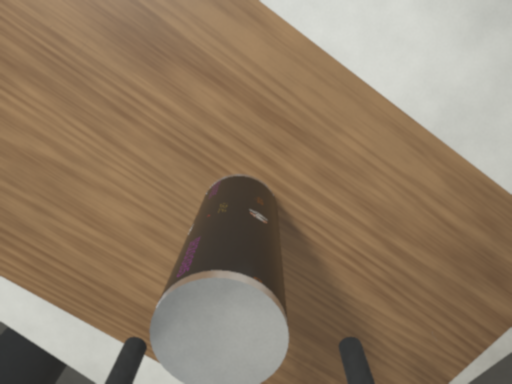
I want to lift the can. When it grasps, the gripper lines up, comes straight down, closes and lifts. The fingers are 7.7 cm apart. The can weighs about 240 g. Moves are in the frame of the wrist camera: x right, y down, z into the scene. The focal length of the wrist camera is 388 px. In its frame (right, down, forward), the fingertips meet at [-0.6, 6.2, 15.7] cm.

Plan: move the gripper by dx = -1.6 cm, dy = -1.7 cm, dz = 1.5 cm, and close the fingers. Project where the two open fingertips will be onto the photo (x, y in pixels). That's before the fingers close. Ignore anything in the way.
[120, 293] and [294, 293]

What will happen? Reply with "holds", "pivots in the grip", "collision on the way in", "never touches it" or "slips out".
holds

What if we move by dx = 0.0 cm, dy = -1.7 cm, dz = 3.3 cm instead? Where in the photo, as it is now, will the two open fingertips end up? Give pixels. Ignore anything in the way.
[166, 282] and [323, 282]

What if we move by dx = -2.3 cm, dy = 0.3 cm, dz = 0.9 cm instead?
[101, 344] and [280, 344]

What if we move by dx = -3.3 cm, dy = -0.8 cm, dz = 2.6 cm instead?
[93, 307] and [256, 306]
